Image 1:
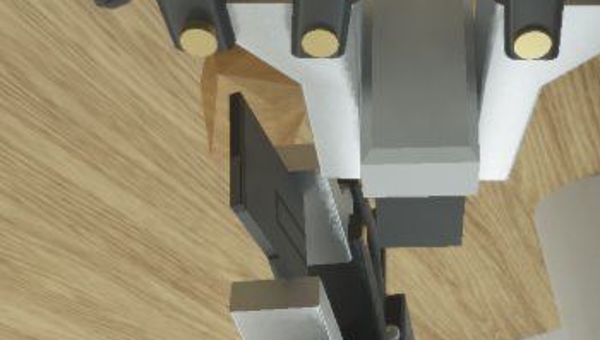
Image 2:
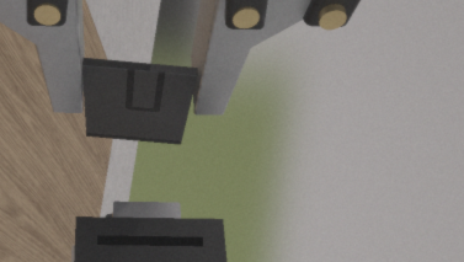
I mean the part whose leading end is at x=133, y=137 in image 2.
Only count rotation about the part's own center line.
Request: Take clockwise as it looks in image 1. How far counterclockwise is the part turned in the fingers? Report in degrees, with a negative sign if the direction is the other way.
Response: +4.8
